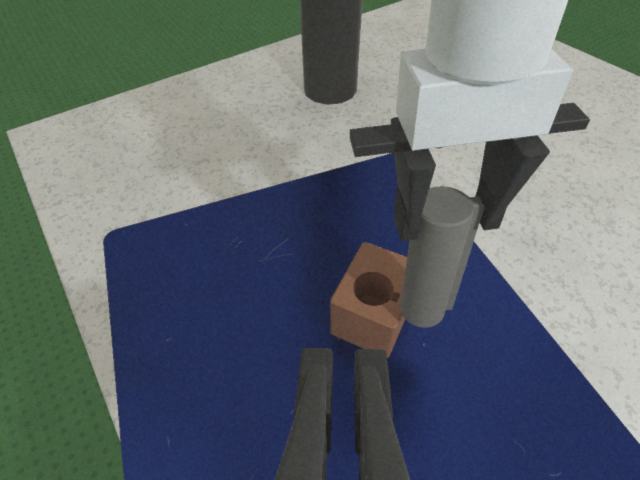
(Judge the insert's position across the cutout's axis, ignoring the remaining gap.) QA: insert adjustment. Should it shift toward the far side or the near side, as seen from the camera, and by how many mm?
Far side, 14.1 mm

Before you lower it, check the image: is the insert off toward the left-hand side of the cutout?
No

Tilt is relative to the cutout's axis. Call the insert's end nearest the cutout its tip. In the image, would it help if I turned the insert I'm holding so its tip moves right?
No

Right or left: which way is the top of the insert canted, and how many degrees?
Left, 3 degrees

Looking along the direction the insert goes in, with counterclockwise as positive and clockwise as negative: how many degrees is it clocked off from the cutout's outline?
33°
